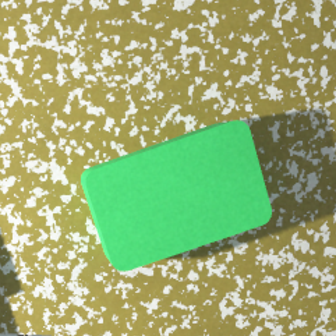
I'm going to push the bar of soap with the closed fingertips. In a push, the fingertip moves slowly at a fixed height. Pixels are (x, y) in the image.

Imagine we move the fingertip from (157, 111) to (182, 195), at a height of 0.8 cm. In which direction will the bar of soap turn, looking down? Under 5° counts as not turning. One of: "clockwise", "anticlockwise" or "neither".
clockwise
